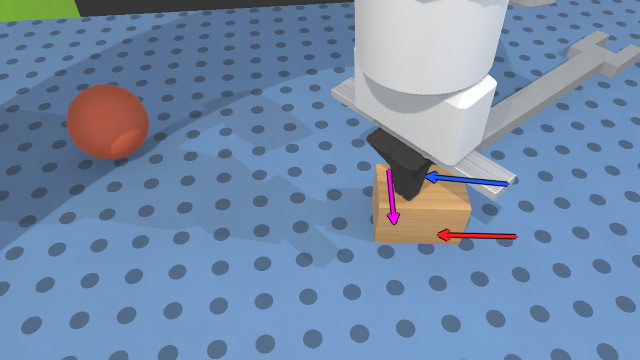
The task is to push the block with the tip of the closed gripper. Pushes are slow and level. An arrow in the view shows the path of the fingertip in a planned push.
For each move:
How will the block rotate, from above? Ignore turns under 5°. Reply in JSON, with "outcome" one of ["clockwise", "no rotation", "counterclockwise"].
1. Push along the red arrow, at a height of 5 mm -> {"outcome": "clockwise"}
